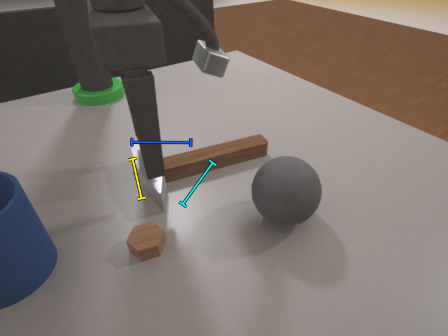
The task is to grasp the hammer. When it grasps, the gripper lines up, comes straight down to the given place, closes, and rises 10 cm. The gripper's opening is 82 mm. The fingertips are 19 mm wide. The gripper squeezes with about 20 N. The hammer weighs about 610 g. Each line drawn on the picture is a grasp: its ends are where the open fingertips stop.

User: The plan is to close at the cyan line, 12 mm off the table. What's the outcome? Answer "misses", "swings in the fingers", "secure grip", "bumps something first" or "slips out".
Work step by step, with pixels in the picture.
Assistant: Open fingertips: (182, 204) and (212, 162)
Way in: a finger hits the hammer at (213, 157).
Answer: bumps something first
